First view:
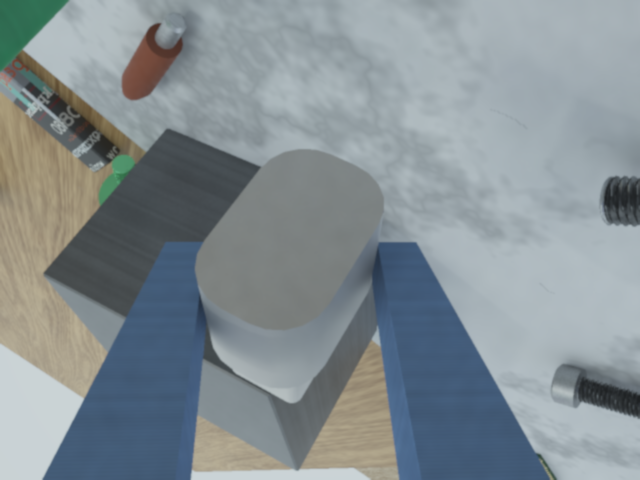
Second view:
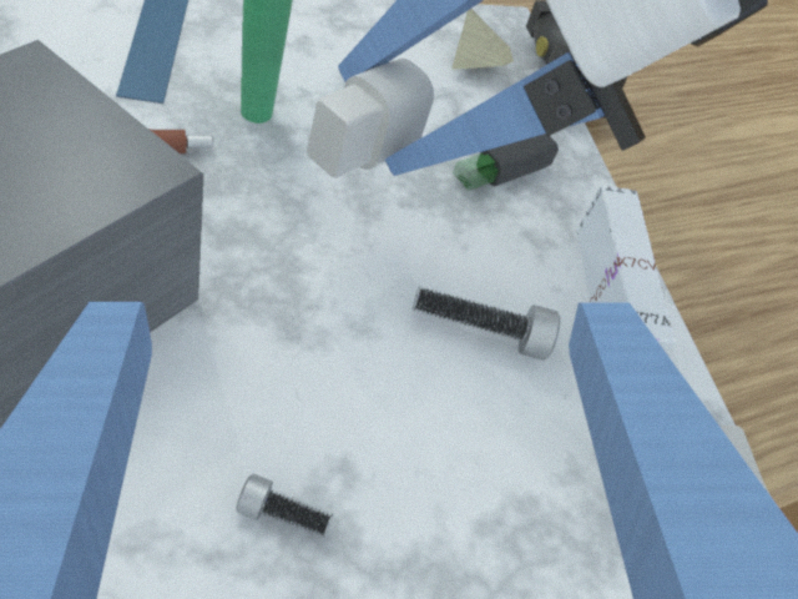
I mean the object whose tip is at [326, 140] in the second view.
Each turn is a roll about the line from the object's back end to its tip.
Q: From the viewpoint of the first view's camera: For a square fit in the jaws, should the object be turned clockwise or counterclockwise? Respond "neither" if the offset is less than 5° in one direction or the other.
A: counterclockwise

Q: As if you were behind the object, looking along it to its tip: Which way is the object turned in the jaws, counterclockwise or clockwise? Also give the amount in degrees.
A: 31° clockwise

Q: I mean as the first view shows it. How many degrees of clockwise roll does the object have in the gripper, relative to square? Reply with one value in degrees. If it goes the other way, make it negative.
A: 31

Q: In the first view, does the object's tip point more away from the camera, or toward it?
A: away
